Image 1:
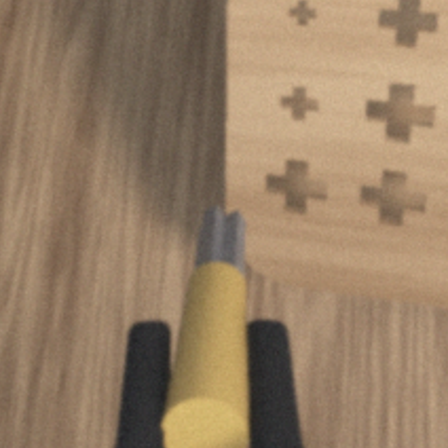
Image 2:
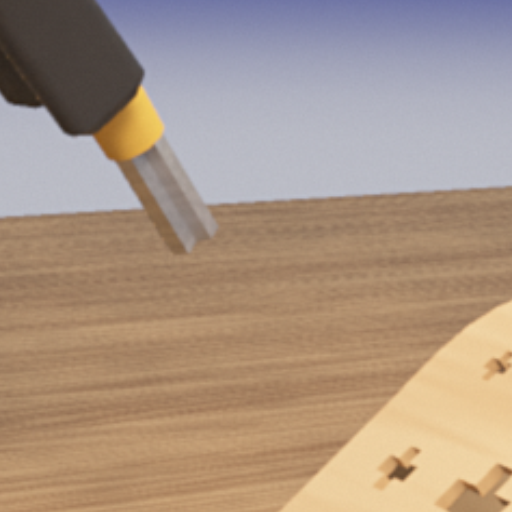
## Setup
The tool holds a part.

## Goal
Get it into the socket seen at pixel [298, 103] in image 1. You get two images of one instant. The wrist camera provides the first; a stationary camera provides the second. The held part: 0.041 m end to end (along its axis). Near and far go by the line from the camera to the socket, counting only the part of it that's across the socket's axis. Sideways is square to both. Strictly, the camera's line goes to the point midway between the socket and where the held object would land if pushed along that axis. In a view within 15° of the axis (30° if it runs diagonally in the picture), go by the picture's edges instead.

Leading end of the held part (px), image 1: x=222, y=224
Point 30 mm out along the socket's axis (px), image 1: x=278, y=192
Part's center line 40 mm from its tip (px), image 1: x=205, y=429
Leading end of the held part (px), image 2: x=192, y=236
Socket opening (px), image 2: x=396, y=468
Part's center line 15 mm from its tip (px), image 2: x=136, y=143
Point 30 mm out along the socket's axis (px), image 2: x=263, y=301
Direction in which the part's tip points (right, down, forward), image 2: [0.42, 0.75, 0.52]
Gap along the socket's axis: 39.8 mm
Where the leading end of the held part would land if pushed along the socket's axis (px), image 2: x=369, y=456
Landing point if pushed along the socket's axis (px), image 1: x=261, y=100

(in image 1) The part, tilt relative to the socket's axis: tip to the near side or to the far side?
Far side

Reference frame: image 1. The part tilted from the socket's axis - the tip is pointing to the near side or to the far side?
Far side

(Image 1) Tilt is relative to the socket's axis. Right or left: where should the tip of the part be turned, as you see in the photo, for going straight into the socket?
right

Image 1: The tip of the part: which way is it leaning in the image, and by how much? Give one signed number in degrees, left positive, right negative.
7°

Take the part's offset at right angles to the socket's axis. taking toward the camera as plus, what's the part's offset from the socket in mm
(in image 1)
-1.7 mm

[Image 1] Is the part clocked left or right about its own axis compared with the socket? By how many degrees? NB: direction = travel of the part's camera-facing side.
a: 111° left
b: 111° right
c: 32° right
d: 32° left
d

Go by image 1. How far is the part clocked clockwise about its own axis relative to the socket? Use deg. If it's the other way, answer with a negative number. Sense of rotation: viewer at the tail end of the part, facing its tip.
-32

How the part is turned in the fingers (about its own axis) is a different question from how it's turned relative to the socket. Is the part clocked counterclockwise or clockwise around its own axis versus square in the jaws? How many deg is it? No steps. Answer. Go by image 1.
Counterclockwise, 31°
